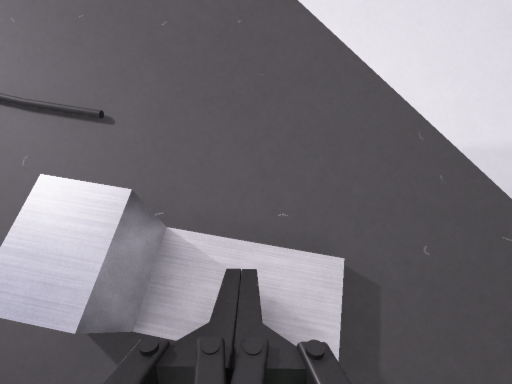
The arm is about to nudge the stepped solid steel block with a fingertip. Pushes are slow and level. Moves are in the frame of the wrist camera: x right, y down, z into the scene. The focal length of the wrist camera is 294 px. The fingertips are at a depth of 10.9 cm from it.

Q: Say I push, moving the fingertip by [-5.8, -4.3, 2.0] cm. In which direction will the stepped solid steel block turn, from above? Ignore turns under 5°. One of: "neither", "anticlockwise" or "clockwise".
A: anticlockwise

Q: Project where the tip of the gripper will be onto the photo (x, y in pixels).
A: [111, 175]
